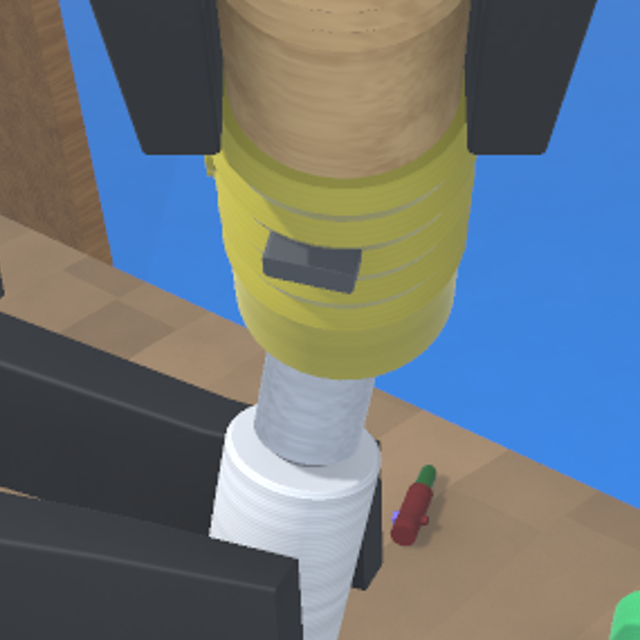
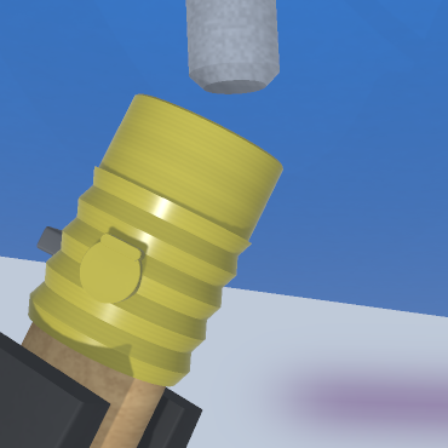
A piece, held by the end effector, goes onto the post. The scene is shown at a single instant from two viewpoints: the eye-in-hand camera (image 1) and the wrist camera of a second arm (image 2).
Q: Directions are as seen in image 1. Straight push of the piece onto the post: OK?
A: Not yet. Tilt the piece's rear end 6° right and 28° to the far side, pivoting on its leading end. Shift the piece 0.8 mm left and 4.1 mm to the far side. Then slide it straight on.
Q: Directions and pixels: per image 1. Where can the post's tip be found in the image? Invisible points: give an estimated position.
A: (333, 307)
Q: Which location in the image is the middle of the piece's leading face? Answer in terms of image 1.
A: (345, 284)
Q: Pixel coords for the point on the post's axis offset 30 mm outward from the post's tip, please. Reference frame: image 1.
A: (387, 44)
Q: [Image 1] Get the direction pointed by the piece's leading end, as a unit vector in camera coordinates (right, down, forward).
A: [-0.01, 0.37, 0.93]
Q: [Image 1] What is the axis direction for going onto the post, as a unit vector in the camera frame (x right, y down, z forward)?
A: [-0.19, 0.74, 0.64]
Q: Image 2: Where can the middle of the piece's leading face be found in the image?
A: (209, 131)
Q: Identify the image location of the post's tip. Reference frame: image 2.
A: (234, 87)
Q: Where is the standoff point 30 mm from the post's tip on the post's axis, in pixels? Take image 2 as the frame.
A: (245, 309)
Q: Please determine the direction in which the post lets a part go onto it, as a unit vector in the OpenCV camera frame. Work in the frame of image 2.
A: [-0.04, -0.99, 0.12]
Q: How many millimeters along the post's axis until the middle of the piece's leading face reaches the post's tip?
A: 5.6 mm
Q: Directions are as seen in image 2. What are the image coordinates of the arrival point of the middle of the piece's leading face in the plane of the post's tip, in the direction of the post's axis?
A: (208, 91)
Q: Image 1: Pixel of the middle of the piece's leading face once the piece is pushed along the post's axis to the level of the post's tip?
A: (335, 329)
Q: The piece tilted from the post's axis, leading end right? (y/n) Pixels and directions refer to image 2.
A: yes
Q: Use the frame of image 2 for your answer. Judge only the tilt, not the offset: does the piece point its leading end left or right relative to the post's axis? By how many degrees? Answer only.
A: right, 29°
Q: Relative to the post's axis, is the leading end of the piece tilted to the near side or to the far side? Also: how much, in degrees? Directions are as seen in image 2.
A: near side, 2°
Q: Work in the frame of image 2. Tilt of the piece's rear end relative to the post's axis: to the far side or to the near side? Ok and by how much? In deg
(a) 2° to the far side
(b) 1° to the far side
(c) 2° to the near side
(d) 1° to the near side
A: a
